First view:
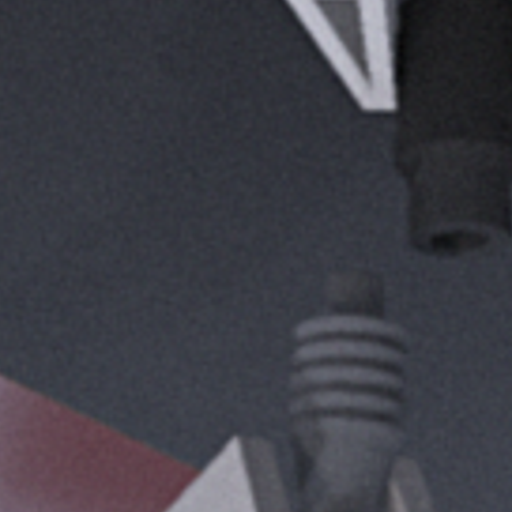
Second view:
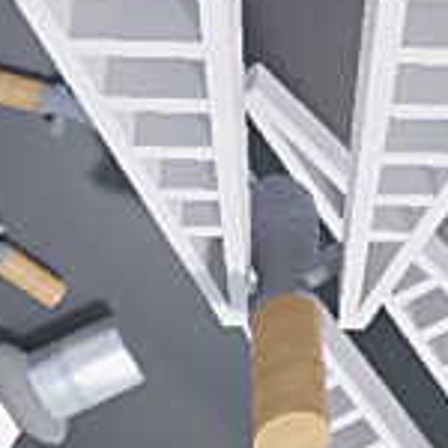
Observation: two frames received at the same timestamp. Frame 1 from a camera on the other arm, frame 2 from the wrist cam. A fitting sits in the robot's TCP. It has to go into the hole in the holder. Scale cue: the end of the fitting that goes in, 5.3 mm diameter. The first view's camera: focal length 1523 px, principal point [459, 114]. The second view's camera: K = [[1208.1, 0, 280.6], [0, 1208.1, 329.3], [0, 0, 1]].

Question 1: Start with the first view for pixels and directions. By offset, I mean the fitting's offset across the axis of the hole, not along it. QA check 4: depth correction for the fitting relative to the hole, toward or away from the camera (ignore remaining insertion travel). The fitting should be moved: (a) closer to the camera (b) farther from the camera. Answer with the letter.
b
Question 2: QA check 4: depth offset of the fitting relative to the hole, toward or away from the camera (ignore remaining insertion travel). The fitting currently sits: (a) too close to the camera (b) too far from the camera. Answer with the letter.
a
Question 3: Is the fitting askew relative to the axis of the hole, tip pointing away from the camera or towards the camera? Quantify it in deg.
1.2° away
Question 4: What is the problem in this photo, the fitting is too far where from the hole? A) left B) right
A
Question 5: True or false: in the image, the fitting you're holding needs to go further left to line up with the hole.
False
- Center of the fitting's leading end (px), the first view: [356, 280]
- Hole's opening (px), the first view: [459, 241]
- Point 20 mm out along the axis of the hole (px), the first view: [459, 452]
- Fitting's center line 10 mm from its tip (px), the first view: [348, 389]
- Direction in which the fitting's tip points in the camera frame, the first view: [0.03, -0.89, 0.45]
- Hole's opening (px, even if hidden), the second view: [200, 169]
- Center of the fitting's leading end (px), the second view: [277, 190]
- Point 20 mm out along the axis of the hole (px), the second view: [191, 247]
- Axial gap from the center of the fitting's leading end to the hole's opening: 6.0 mm
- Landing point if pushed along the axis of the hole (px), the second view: [277, 168]
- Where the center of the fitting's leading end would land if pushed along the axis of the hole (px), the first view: [358, 218]
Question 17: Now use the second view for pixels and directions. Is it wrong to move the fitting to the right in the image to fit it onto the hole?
Yes
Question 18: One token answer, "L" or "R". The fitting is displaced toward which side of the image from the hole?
R
